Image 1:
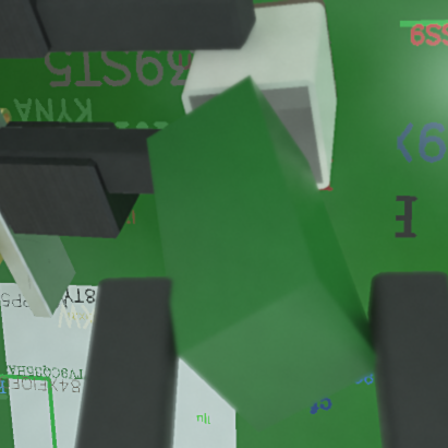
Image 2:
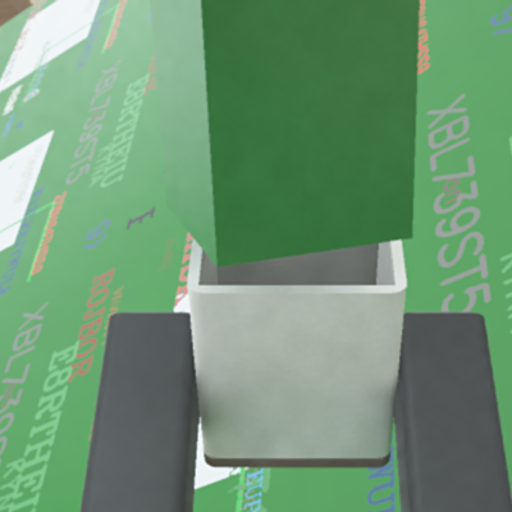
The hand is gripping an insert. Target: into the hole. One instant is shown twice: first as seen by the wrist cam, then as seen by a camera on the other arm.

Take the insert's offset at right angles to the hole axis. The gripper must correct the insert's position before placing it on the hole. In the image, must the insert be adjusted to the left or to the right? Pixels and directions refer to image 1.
To the right
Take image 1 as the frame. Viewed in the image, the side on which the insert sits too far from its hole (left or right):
Left
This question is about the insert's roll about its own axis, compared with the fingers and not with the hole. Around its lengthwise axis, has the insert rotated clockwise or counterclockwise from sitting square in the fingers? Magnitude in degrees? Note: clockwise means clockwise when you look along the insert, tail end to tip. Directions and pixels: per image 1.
Counterclockwise, 29°
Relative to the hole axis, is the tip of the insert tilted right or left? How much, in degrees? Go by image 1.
Left, 15°
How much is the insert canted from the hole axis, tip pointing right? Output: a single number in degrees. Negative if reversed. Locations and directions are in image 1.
-15
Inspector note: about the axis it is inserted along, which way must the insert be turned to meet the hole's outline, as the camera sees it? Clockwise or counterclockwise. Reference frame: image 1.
clockwise
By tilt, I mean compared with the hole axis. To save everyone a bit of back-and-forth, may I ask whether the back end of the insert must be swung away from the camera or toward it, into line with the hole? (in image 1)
Away
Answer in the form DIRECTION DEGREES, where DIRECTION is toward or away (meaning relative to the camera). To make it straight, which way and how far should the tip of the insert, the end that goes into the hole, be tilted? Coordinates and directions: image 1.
toward 7
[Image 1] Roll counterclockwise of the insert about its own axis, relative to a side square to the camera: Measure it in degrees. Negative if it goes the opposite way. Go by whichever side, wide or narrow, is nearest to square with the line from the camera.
19
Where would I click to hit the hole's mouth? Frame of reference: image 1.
(258,141)
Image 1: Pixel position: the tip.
(229,150)
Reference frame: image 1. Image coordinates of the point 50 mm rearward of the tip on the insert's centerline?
(280,339)
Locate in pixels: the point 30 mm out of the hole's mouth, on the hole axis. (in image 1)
(238,250)
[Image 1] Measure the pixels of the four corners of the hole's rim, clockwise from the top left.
(188,96), (308,85), (323,183), (214,190)
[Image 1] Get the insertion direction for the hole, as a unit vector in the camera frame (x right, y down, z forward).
[0.08, -0.74, 0.67]
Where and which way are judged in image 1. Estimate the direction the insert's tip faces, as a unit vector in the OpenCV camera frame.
[-0.19, -0.68, 0.71]
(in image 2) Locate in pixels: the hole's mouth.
(296,227)
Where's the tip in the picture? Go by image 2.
(283,221)
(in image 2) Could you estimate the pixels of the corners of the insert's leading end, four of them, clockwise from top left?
(166,206), (336,184), (412,238), (217,267)
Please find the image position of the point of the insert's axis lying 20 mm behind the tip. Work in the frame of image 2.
(278,38)
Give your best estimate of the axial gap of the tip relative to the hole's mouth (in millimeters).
4.2 mm
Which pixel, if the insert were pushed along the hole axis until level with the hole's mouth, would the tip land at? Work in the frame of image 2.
(283,251)
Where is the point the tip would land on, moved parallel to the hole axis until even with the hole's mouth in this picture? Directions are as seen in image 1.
(232,136)
